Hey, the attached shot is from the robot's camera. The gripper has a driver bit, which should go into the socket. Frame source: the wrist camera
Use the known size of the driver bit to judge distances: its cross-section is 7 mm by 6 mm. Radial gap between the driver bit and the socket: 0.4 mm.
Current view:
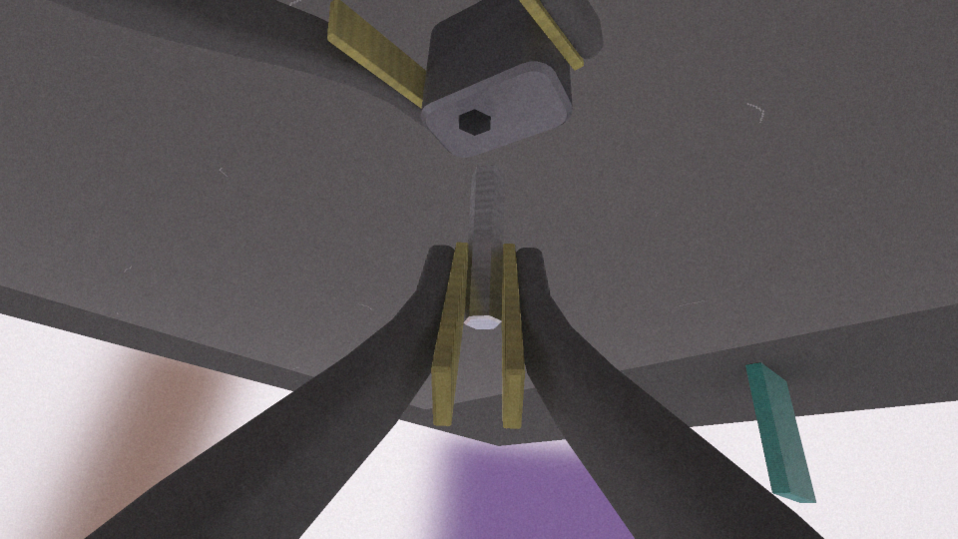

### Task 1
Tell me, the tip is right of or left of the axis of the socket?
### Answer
right
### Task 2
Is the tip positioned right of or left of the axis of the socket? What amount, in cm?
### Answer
0.3 cm right
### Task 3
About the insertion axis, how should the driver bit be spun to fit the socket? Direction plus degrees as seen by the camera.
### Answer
CCW 17°
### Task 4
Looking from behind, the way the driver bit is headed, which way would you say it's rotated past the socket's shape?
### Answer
Clockwise.
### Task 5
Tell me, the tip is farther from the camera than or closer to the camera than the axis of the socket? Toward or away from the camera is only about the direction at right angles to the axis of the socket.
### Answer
farther
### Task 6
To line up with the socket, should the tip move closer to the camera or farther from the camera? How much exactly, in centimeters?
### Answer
0.3 cm closer
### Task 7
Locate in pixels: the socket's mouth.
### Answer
(474, 122)
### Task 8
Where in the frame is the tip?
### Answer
(488, 173)
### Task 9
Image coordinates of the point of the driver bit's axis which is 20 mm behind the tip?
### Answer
(485, 257)
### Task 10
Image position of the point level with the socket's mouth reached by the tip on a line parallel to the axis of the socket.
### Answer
(489, 134)
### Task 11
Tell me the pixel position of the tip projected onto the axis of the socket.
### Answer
(472, 162)
